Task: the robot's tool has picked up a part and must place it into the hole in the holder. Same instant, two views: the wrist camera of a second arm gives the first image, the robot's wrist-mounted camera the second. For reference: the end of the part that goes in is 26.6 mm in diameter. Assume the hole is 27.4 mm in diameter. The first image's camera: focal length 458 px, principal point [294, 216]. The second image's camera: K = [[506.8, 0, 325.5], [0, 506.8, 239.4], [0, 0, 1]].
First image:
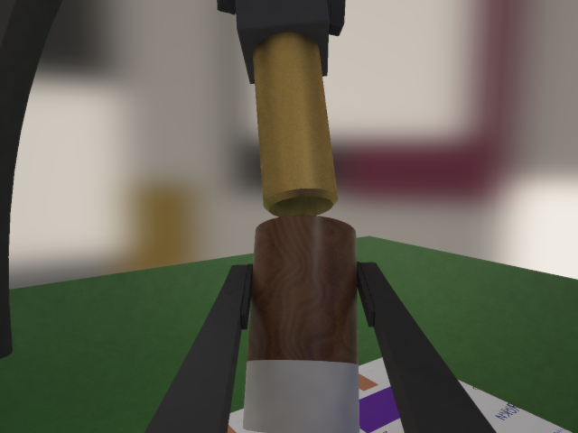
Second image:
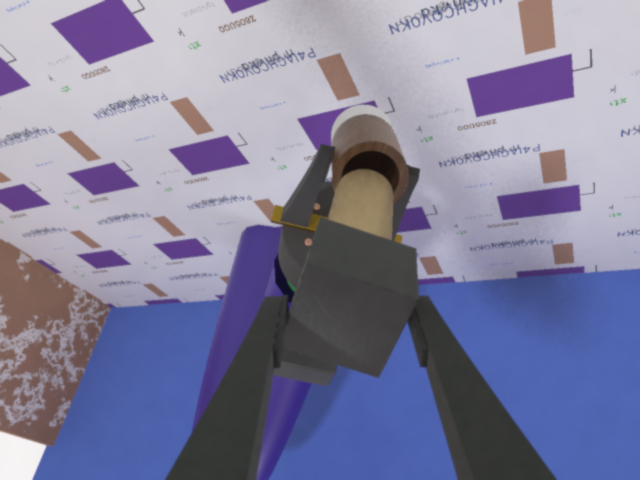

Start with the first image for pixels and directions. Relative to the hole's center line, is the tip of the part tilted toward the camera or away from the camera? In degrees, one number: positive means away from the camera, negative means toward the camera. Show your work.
Tip at [301, 208]
50 mm back along its center line: [289, 87]
If it were straight, that would be at [304, 89]
The difference has a component of 3.0 px toward the camera
At about 1.57 px/mm, that's 3.0 / 1.57 = 1.9 mm
Its back end leans asin(1.9 / 50) = 2° that way, so its tip points away from the camera
So: 2
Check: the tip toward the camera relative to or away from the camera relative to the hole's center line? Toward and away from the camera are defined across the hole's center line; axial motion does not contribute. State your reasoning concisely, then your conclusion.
The first image: tip at [301, 208], hole at [305, 232]
The second image: tip at [364, 194], hole at [370, 178]
Let g be the gap along the axis, d the offset away from the first image's camera, and s the offset to the right in the first image
s ≈ -1.7 mm
In the first image it looks 8.7 mm out along the axis: 0.95 g - 0.32 d = 8.7
In the second image it looks 6.8 mm out along the axis: 0.39 g - 0.82 d + 0.41 s = 6.8
Solving: g = 7.2 mm, d = -5.7 mm
So: Toward
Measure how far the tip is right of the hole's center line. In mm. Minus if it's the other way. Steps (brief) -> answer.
Tip at [301, 208], hole at [305, 232]
Gap along the axis ≈ 7.3 mm
Pushed straight in, it lands at [300, 227]
Its miss has a component of 4.9 px left
Scale that way ≈ 2.83 px/mm
Offset = 4.9 / 2.83 = 1.7 mm
So: -1.7
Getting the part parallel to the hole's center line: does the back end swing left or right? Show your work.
Tip at [301, 208]
50 mm back along its center line: [289, 87]
If it were straight, that would be at [304, 89]
The difference has a component of 15.0 px left
At about 2.56 px/mm, that's 15.0 / 2.56 = 5.9 mm
Its back end leans asin(5.9 / 50) = 7° that way, so its tip points right
So: Right
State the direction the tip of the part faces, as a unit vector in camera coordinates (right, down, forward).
[0.09, 0.94, -0.32]
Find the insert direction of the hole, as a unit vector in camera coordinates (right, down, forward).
[-0.03, 0.93, -0.35]
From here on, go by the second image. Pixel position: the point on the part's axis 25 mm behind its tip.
[360, 219]
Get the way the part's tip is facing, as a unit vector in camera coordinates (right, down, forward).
[0.13, -0.49, 0.86]
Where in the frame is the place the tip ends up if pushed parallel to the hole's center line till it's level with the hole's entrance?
[363, 188]
